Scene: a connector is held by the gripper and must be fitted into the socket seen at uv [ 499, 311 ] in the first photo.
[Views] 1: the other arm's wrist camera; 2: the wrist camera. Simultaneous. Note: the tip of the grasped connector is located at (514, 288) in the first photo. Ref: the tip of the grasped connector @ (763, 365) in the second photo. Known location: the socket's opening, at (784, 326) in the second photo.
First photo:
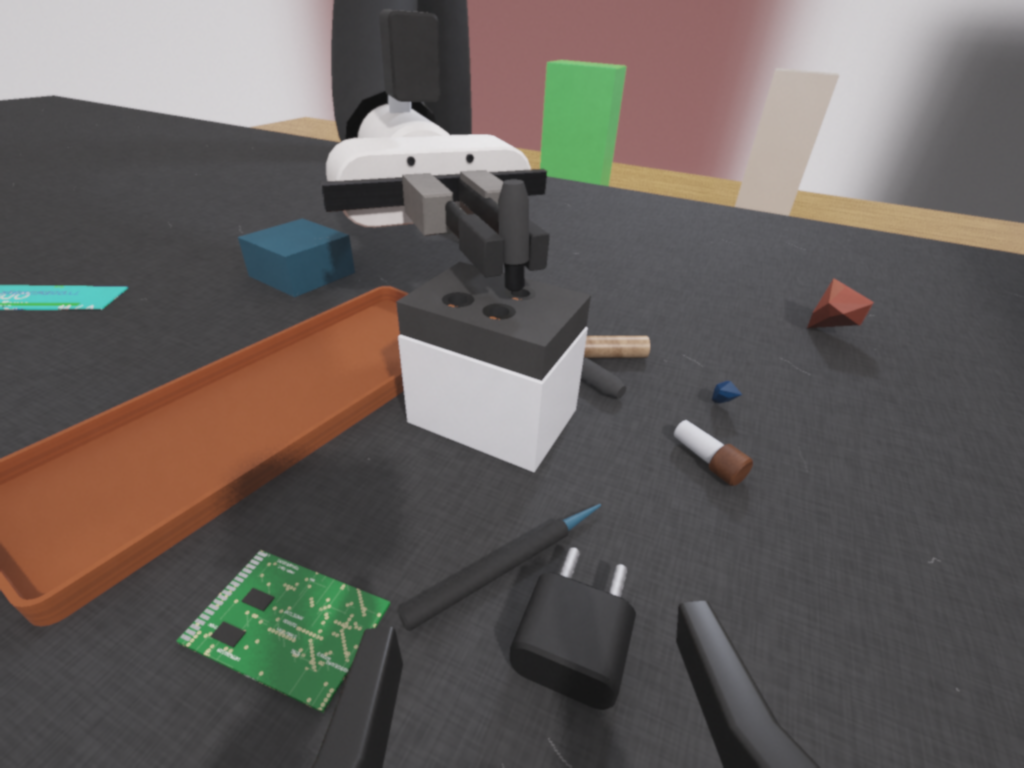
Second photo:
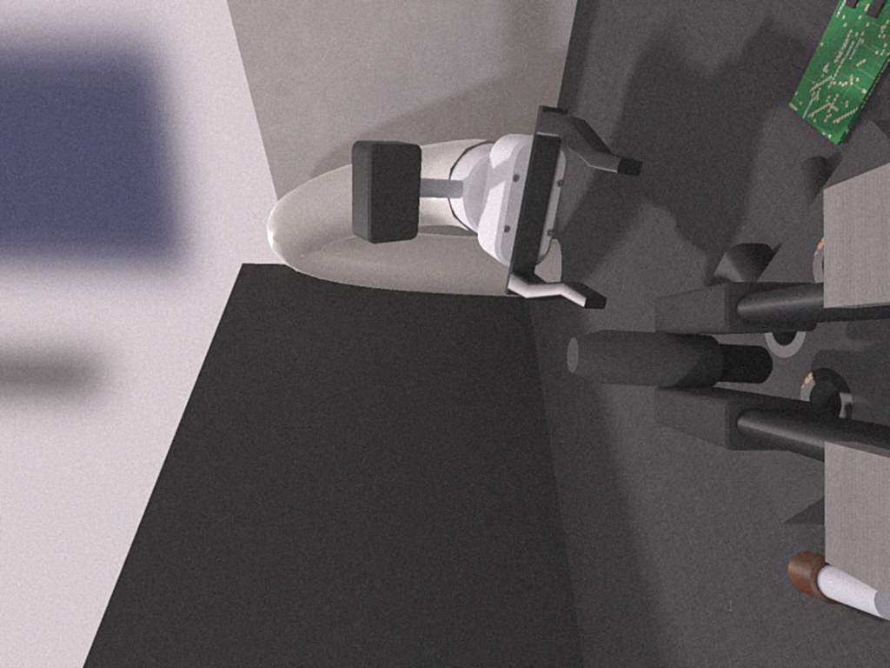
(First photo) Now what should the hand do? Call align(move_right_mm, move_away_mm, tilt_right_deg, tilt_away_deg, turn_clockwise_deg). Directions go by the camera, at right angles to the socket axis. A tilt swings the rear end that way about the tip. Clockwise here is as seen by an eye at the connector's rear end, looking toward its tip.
align(-6.7, -7.7, 3, -2, 0)
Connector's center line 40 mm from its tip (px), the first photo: (513, 197)
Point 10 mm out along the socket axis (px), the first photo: (499, 291)
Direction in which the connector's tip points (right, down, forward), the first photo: [0.01, 0.82, 0.57]
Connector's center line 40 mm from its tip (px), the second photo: (598, 356)
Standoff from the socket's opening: 8 mm
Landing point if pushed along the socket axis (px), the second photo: (795, 365)
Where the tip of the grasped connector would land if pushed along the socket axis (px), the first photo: (514, 303)
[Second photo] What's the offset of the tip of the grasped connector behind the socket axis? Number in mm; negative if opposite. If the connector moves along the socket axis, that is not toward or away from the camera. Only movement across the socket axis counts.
-4
